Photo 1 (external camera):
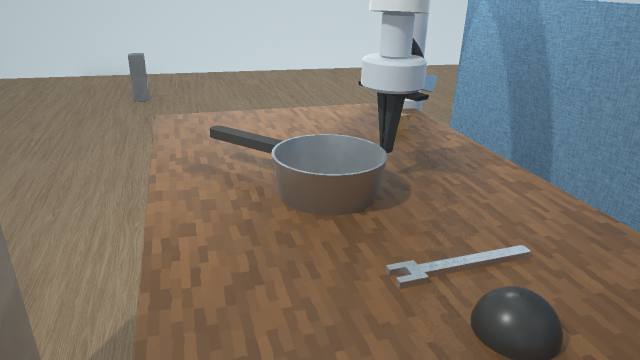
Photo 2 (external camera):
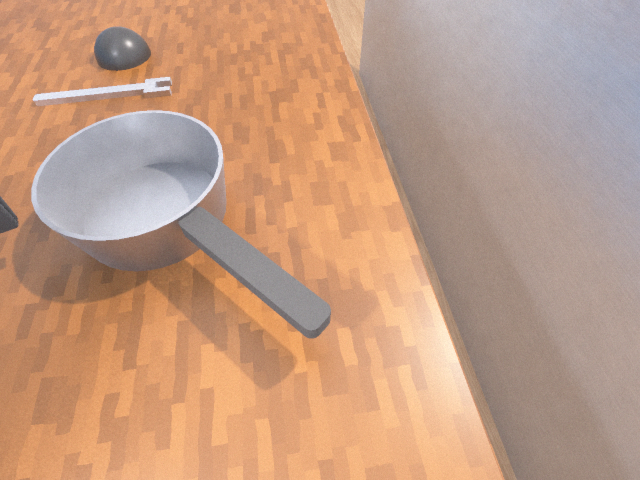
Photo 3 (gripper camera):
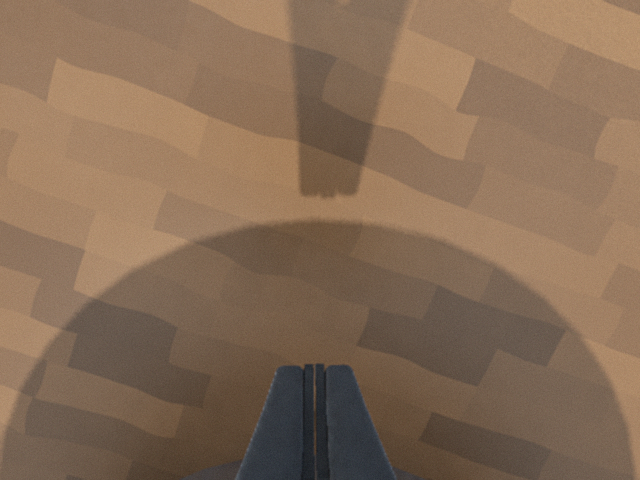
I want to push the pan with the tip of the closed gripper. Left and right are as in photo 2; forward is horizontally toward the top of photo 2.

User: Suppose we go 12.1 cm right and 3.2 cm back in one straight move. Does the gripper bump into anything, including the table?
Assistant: Yes.
